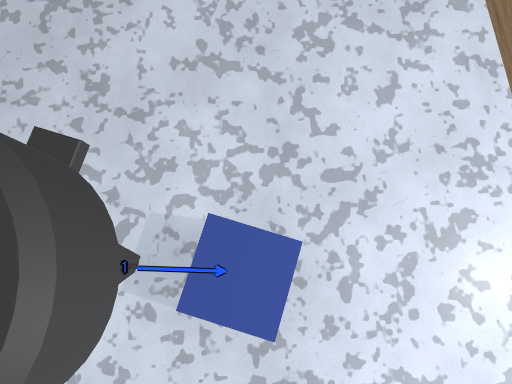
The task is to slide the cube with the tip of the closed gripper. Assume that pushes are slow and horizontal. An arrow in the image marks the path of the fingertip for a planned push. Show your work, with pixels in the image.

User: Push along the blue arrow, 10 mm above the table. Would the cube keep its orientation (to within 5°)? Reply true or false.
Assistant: Center of mass: [242, 272]
Path: [138, 268] to [224, 271]
Looking along the push, its line passes 1 mm right of the center of mass.
That leaves almost no lever to turn it.
Answer: true
